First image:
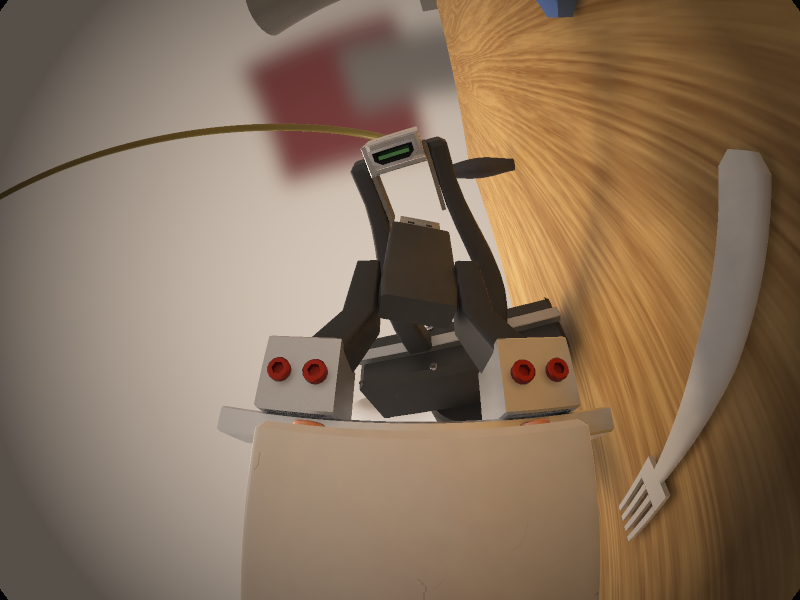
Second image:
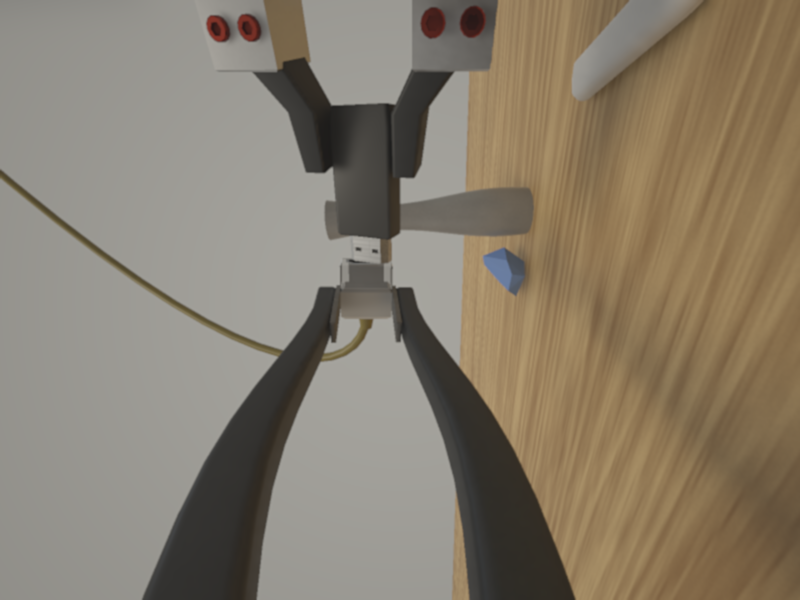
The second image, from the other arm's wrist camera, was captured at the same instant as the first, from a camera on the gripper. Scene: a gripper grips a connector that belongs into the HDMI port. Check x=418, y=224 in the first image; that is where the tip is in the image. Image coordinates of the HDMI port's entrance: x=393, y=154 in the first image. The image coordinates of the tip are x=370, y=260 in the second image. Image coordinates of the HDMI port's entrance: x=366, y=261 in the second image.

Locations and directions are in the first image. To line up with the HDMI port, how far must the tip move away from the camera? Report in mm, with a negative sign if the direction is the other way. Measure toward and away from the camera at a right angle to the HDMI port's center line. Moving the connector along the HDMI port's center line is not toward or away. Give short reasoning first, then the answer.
The first image: tip at x=418, y=224, HDMI port at x=393, y=154
The second image: tip at x=370, y=260, HDMI port at x=366, y=261
Let g be the gap along the axis, d the offset away from the first image's camera, and s the offset to the right in the first image
s ≈ 10.3 mm
In the first image it looks 21.1 mm out along the axis: 0.17 g + 0.95 d - 0.27 s = 21.1
In the second image it looks 0.4 mm out along the axis: 0.97 g - 0.24 d - 0.09 s = 0.4
Solving: g = 7.3 mm, d = 23.8 mm
Answer: -23.8

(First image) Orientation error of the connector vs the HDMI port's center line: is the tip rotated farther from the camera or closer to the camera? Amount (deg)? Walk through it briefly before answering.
If it were straight, the connector would be seen about 22° from end-on
It's seen about 27° from end-on
Its back end leans 27 - 22 = 5° farther from the camera, so its tip points closer to the camera
Answer: 5 degrees closer

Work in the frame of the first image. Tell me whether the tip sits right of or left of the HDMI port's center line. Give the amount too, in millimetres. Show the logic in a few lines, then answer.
Tip at x=418, y=224, HDMI port at x=393, y=154
Gap along the axis ≈ 7.3 mm
Pushed straight in, it lands at x=418, y=217
Its miss has a component of 28.3 px right
Scale that way ≈ 2.75 px/mm
Offset = 28.3 / 2.75 = 10.3 mm
Answer: 10.3 mm right

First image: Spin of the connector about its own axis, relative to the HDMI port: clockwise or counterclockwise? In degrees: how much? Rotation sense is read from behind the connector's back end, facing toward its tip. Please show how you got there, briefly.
Across its tip, its midline runs from x=399, y=220 to x=437, y=228
Matched to the HDMI port, that would run from x=400, y=229 to x=437, y=219
So it's rolled about 28° clockwise
Answer: 28 degrees clockwise

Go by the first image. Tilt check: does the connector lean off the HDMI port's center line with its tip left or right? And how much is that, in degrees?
1 degree right

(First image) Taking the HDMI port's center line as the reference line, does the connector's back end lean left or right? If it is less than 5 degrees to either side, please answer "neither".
neither
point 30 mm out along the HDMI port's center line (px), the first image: x=387, y=172
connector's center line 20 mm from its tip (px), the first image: x=418, y=253
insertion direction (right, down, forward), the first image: [0.03, -0.59, 0.80]
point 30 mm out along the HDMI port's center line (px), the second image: x=366, y=185
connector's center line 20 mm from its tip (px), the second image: x=367, y=199
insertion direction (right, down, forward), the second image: [-0.04, 0.93, 0.36]
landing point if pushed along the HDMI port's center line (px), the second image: x=370, y=281

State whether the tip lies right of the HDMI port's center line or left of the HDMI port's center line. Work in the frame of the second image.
right

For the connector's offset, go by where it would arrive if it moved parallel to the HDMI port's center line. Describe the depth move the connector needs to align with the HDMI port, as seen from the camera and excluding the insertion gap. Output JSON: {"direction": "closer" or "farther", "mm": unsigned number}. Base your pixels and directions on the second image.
{"direction": "farther", "mm": 25.9}

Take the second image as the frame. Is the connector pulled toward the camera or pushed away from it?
pulled
